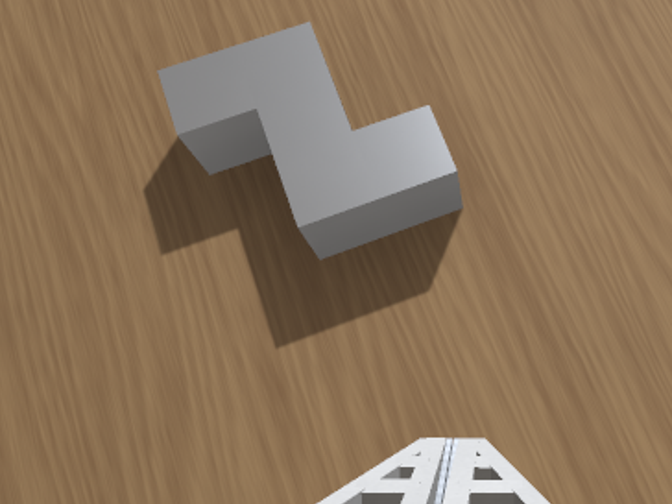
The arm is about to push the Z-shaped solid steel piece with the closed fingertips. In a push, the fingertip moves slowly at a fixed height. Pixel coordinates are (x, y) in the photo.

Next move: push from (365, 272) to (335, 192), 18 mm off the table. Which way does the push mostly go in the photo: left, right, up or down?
up

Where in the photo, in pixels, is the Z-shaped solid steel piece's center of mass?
(314, 141)

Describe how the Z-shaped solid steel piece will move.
It slides along with almost no turn.
